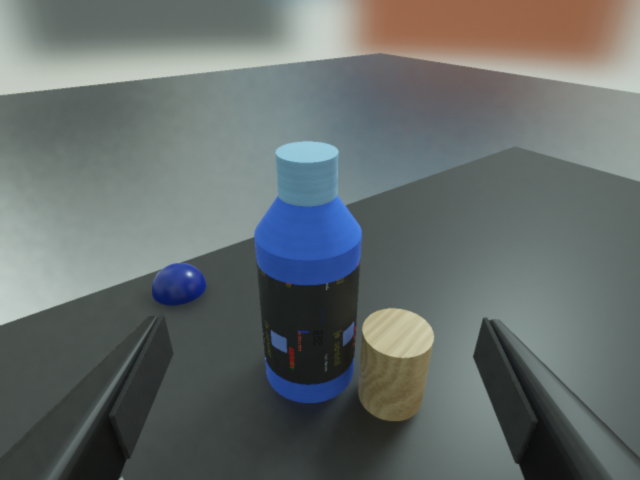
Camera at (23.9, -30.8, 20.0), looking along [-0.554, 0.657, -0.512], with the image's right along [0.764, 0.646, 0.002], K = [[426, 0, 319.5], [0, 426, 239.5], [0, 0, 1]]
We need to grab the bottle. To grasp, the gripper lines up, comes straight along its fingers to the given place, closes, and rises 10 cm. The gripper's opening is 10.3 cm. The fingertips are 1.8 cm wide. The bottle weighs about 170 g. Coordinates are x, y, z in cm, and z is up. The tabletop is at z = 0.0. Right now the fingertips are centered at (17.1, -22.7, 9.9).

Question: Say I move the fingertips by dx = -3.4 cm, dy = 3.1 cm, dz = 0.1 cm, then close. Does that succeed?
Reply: No

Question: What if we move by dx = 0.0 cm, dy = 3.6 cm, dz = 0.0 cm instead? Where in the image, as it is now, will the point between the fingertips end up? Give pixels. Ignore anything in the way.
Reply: (381, 286)

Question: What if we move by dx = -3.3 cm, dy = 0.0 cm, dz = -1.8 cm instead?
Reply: (258, 330)

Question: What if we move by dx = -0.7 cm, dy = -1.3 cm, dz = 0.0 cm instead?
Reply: (280, 346)

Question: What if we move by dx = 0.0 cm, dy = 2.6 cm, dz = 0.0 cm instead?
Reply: (367, 298)

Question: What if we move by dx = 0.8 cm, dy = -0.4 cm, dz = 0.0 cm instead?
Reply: (332, 354)

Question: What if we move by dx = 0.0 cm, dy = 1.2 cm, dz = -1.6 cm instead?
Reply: (342, 351)

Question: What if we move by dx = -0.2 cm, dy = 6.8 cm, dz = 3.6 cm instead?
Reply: (429, 175)
